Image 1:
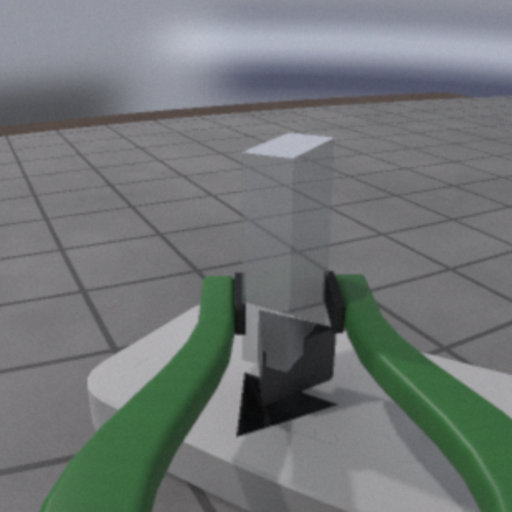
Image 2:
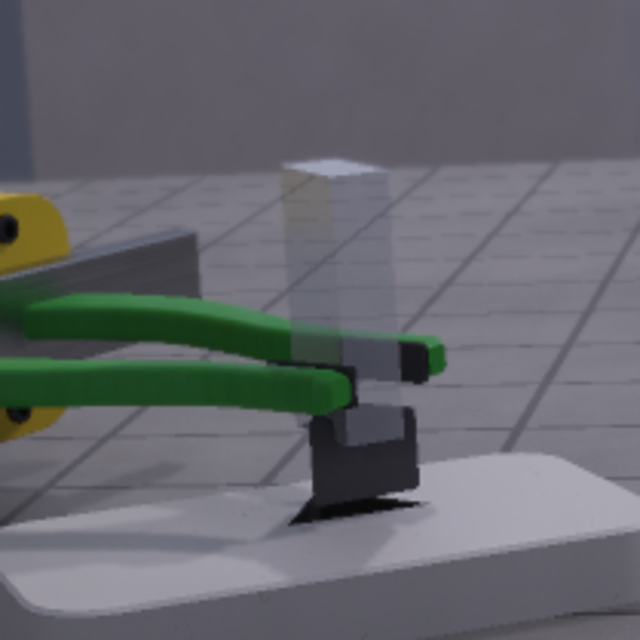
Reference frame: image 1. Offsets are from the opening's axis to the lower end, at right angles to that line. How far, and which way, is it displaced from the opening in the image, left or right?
1.9 mm right
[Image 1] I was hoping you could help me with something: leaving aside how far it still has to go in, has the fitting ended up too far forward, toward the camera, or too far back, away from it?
back
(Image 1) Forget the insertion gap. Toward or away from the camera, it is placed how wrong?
Too far away from the camera
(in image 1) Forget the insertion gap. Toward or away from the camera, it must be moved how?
Toward the camera
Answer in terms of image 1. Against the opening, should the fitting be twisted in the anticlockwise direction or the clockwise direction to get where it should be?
clockwise
